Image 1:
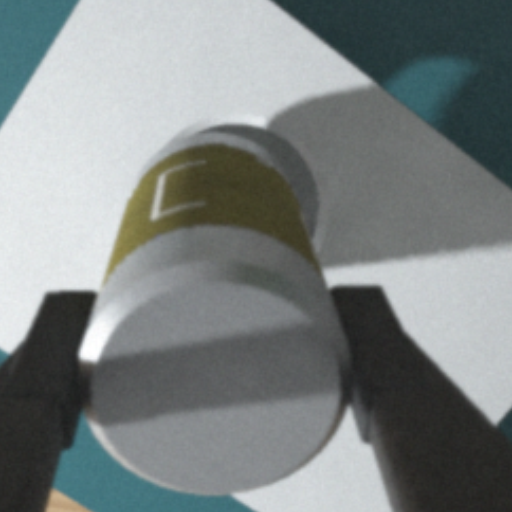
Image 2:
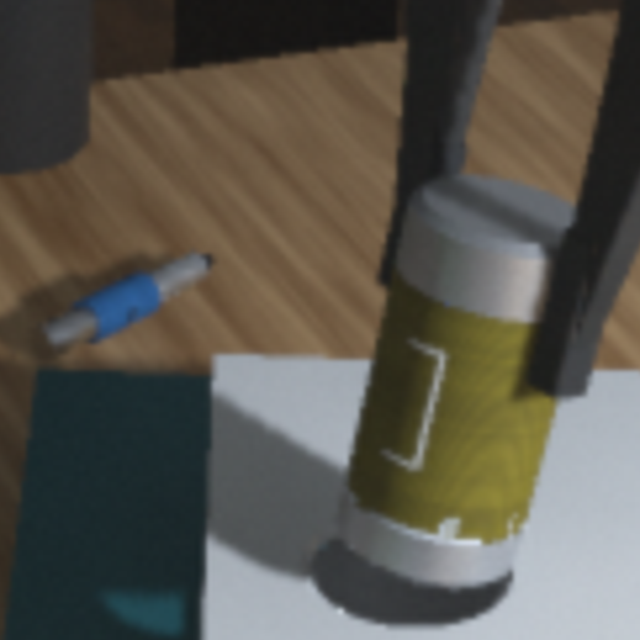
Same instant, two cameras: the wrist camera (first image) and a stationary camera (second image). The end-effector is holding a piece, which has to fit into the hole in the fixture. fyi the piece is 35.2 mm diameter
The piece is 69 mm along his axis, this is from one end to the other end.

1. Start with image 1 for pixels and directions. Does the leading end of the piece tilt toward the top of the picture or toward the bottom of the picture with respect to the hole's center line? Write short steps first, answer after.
Leading end at [212, 214]
50 mm back along its center line: [214, 325]
If it were straight, that would be at [213, 266]
The difference has a component of 60.1 px toward the bottom of the picture
At about 6.6 px/mm, that's 60.1 / 6.6 = 9.1 mm
Its tail end leans asin(9.1 / 50) = 10° that way, so its leading end points toward the top of the picture
Answer: Up

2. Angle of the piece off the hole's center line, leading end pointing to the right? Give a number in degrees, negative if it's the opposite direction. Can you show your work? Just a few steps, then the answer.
Leading end at [212, 214]
50 mm back along its center line: [214, 325]
If it were straight, that would be at [213, 266]
The difference has a component of 0.7 px to the right
At about 6.83 px/mm, that's 0.7 / 6.83 = 0.1 mm
Its tail end leans asin(0.1 / 50) = 0° that way
Answer: 0
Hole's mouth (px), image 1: [235, 211]
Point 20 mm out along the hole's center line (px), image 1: [238, 226]
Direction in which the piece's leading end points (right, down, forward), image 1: [-0.01, -0.44, 0.90]
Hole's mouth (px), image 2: [406, 568]
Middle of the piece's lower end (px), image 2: [423, 548]
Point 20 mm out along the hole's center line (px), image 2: [413, 479]
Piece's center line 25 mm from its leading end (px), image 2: [452, 430]
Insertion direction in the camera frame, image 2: [-0.04, 0.78, 0.62]
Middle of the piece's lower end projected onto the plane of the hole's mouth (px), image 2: [420, 580]
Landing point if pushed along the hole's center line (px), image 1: [212, 209]

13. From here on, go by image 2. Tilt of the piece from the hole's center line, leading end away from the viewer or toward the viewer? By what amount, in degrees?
7° toward

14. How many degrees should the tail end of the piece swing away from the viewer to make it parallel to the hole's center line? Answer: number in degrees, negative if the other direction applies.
-7
